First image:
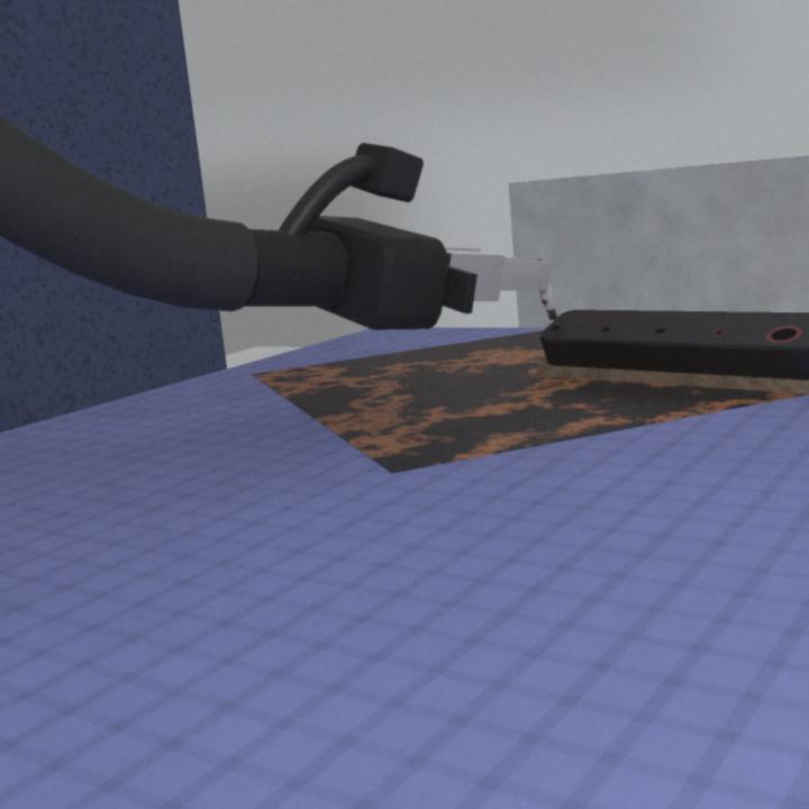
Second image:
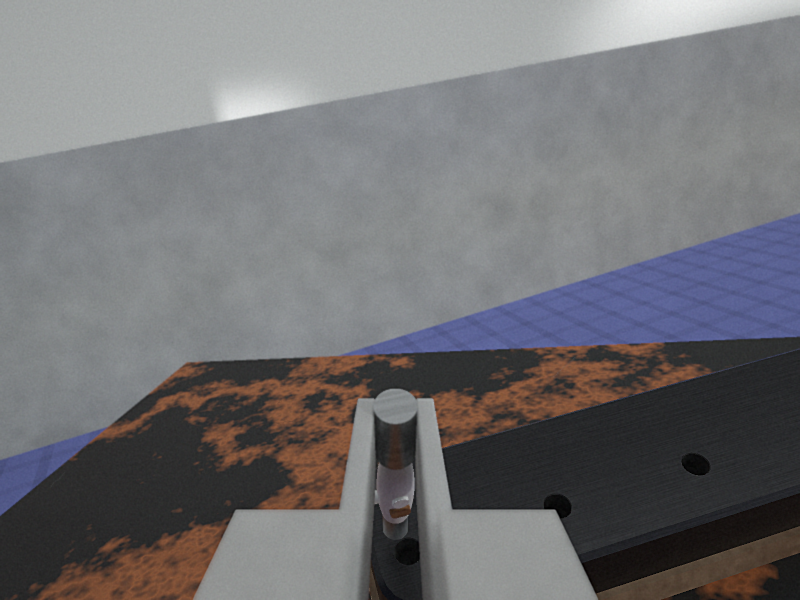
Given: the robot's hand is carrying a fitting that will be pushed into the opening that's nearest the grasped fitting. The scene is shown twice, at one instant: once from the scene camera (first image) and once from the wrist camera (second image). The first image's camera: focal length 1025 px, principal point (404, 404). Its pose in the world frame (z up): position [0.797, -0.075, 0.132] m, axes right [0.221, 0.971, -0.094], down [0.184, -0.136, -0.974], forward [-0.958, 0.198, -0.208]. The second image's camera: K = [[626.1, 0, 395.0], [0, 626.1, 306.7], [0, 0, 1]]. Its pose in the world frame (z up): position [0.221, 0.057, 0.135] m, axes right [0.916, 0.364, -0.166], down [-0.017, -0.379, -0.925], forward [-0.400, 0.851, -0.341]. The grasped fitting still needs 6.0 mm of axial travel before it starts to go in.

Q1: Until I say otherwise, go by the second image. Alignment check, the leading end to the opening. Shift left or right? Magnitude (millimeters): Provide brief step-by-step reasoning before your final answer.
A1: Leading end at (395, 528), opening at (408, 551)
Gap along the axis ≈ 6.0 mm
Pushed straight in, it lands at (397, 541)
Its miss has a component of 9.2 px left
Scale that way ≈ 4.24 px/mm
Offset = 9.2 / 4.24 = 2.2 mm
Answer: 2.2 mm right

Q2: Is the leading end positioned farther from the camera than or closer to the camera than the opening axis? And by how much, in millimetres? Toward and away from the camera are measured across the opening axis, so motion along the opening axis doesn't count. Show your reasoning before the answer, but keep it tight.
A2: The second image: leading end at (395, 528), opening at (408, 551)
The first image: leading end at (553, 317), opening at (555, 328)
Let g be the gap along the axis, d the offset away from the second image's camera, and s the offset to the right in the second image
s ≈ -2.2 mm
In the second image it looks 5.3 mm out along the axis: 0.48 g + 0.88 d + 0.01 s = 5.3
In the first image it looks 6.9 mm out along the axis: 0.91 g + 0.29 d - 0.31 s = 6.9
Solving: g = 5.9 mm, d = 2.8 mm
Answer: 2.8 mm farther

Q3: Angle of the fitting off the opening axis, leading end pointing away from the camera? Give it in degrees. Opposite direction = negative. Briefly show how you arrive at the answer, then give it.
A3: Leading end at (395, 528)
30 mm back along its center line: (395, 455)
If it were straight, that would be at (383, 448)
The difference has a component of 8.0 px closer to the camera
At about 4.08 px/mm, that's 8.0 / 4.08 = 2.0 mm
Its tail end leans asin(2.0 / 30) = 4° that way, so its leading end points farther from the camera
Answer: 4

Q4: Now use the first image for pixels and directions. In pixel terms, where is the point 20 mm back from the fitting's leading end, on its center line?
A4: (545, 292)

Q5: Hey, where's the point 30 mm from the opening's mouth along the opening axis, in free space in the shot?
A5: (543, 287)

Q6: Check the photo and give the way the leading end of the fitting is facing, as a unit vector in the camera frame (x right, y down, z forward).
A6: [0.32, 0.79, 0.52]

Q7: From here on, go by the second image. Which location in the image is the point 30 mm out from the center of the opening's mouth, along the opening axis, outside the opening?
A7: (398, 475)

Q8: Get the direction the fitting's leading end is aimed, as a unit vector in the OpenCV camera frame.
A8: [0.00, 0.73, 0.69]

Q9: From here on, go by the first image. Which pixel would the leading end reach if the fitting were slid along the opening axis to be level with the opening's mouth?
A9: (555, 325)

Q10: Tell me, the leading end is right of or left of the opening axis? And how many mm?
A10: 0.5 mm right
